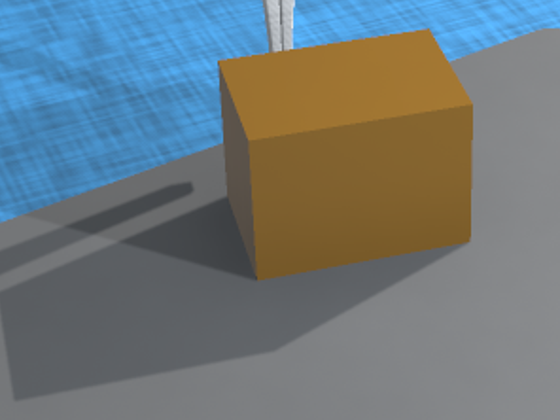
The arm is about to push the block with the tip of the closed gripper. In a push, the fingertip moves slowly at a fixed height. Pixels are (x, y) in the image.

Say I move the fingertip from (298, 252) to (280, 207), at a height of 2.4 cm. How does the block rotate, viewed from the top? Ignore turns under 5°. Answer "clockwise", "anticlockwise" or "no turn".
clockwise
